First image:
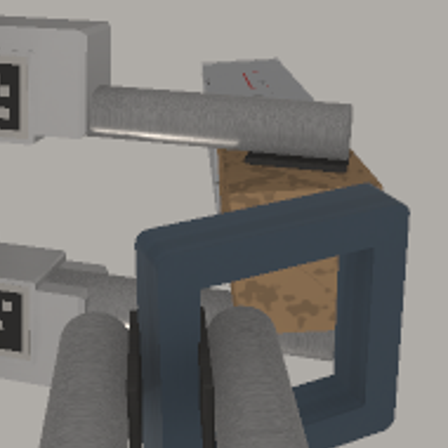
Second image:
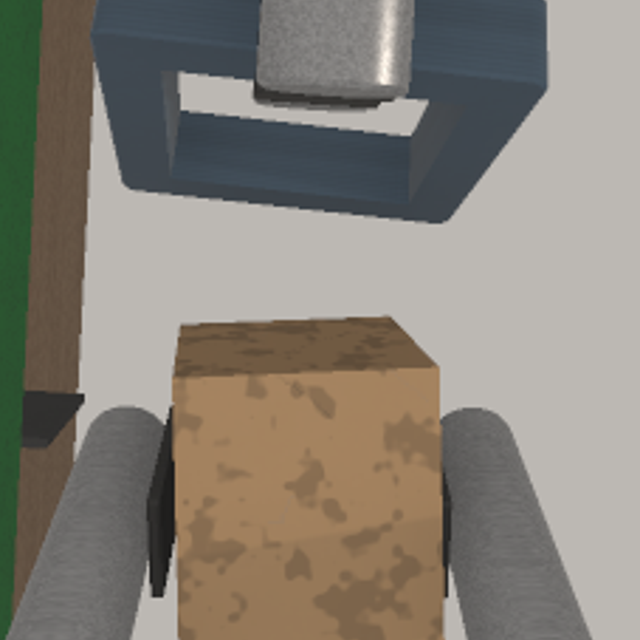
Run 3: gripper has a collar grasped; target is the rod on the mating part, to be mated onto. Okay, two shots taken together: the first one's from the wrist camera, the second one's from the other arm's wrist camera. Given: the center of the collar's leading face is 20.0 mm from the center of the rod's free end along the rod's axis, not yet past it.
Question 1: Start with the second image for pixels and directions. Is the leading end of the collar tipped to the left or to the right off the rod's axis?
Left
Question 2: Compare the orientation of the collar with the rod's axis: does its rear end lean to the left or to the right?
Right
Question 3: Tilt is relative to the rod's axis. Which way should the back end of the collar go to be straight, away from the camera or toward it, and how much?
Toward the camera, 23.8 degrees.
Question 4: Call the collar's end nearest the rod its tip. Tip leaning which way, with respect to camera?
Toward the camera.
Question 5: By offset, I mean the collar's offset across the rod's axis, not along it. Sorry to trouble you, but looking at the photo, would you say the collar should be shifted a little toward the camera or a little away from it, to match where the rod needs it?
away
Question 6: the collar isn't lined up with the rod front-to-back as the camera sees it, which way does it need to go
back, away from the camera
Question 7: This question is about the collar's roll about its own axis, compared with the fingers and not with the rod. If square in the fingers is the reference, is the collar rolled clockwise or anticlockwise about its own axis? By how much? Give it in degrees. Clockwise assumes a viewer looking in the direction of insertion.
Clockwise, 0.5°
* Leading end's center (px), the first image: [259, 321]
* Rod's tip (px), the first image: [308, 261]
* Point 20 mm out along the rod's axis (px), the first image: [331, 317]
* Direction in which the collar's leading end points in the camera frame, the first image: [-0.38, -0.28, 0.88]
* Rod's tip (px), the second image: [295, 343]
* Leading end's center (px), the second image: [301, 146]
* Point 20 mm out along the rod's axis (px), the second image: [291, 144]
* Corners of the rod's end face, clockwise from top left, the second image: [180, 324], [390, 316], [439, 367], [172, 378]
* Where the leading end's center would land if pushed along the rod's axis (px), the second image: [305, 366]
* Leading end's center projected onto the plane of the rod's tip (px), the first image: [247, 265]
